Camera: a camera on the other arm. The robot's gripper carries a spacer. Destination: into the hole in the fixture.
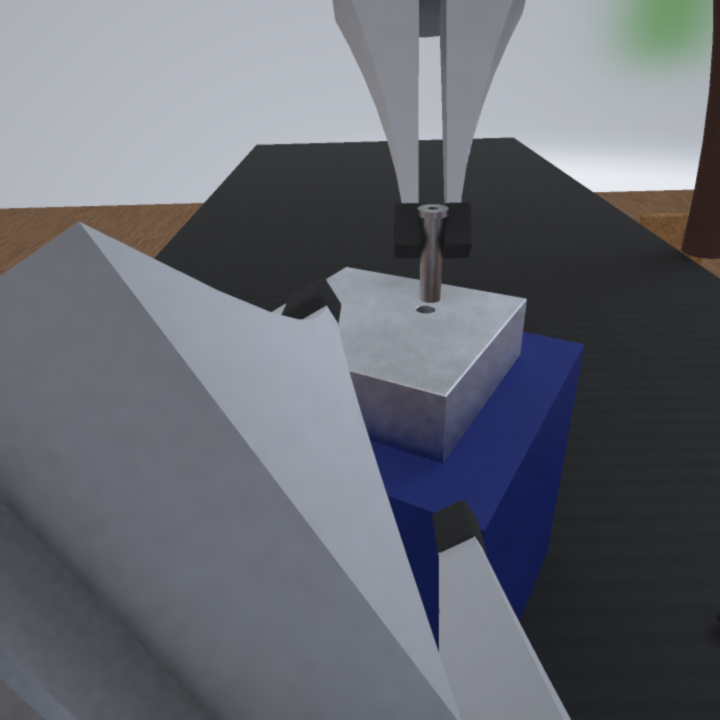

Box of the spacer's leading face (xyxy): [419, 294, 440, 302]
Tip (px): [430, 298]

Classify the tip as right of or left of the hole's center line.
Right
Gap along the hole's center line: 16.0 mm

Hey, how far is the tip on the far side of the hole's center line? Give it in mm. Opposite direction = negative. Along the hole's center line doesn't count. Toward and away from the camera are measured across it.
-27.3

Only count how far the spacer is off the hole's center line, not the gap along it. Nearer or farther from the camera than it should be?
nearer
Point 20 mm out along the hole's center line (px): [427, 259]
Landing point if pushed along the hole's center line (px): [428, 341]
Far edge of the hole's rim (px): [425, 305]
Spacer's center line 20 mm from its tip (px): [432, 240]
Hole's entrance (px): [425, 309]
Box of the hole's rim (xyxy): [416, 305, 435, 313]
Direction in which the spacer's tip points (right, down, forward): [0.03, 0.87, 0.49]
